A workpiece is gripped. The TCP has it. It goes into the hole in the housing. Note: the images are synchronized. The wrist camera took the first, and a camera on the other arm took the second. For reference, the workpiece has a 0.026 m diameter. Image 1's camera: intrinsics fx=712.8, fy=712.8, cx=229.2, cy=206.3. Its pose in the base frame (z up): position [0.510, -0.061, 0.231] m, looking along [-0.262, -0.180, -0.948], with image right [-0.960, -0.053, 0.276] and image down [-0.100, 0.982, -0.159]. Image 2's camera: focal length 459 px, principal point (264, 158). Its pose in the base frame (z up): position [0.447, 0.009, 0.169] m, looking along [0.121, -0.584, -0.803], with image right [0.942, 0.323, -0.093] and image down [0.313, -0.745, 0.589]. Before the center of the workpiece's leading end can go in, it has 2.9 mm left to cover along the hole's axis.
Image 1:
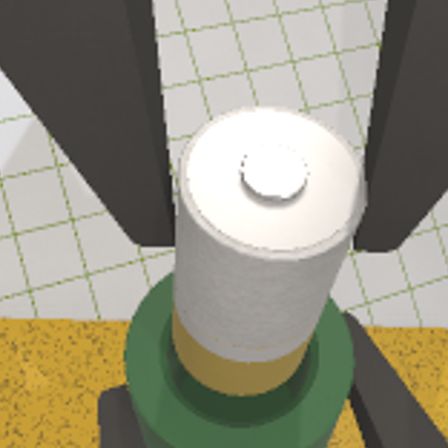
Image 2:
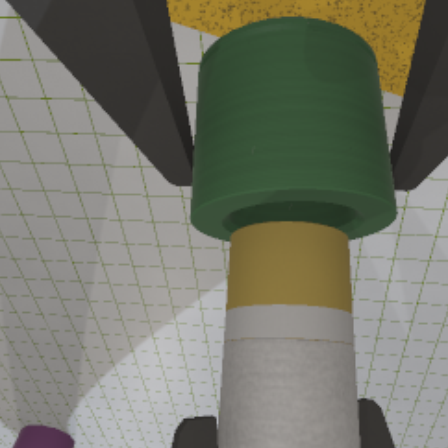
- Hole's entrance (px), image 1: (239, 348)
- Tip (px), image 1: (239, 330)
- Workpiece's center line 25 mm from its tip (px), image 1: (253, 266)
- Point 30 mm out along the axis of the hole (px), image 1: (246, 267)
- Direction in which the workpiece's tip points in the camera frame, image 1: [-0.08, 0.56, 0.82]
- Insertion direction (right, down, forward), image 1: [-0.02, 0.59, 0.81]
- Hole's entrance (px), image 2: (292, 223)
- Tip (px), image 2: (289, 239)
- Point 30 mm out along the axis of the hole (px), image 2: (298, 374)
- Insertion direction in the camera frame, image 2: [-0.01, -0.91, 0.41]
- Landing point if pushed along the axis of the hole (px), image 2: (288, 226)
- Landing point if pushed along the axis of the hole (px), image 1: (239, 337)
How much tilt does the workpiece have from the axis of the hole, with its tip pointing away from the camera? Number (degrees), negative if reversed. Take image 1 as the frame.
2
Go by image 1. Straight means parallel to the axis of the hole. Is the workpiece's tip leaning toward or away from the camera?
It's leaning away from the camera.
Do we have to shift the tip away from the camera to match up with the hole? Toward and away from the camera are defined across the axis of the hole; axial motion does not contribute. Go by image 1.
No
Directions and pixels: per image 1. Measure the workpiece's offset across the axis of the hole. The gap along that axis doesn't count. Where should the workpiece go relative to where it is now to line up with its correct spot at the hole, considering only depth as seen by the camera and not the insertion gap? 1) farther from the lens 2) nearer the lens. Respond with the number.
2
